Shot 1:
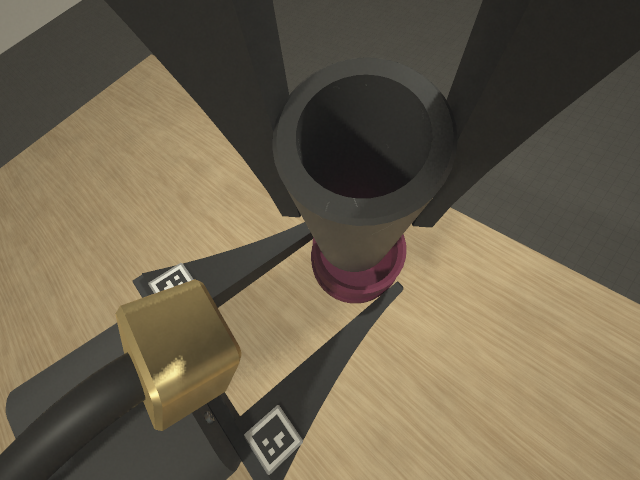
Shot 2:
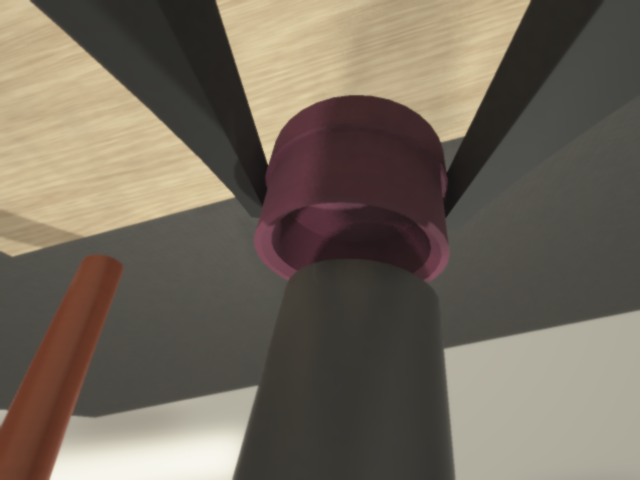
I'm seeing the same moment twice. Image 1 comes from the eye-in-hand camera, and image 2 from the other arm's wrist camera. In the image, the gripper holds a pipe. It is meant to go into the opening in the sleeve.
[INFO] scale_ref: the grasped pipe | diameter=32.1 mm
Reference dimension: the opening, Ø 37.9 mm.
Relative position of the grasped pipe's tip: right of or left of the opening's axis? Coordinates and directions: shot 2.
right
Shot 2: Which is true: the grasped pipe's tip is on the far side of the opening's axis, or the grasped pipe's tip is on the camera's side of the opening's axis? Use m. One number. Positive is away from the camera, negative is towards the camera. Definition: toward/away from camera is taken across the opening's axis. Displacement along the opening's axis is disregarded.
-0.0017
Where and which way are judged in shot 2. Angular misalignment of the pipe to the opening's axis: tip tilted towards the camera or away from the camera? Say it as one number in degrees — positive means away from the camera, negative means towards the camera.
7
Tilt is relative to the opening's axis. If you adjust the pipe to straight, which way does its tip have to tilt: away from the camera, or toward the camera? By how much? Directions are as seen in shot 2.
Toward the camera, 7 degrees
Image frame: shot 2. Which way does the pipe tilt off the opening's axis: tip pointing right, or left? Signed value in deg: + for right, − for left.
2
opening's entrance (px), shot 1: [359, 246]
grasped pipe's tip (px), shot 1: [353, 235]
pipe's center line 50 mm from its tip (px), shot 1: [357, 199]
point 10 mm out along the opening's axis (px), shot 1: [361, 240]
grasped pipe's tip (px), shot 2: [359, 304]
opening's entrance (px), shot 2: [347, 259]
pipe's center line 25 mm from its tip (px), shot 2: [345, 442]
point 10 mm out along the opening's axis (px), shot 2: [344, 298]
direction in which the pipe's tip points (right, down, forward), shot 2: [0.17, -0.76, 0.63]
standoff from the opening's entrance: 0.0117 m
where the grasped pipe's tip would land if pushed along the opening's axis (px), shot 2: [361, 256]
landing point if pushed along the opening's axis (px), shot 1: [351, 243]
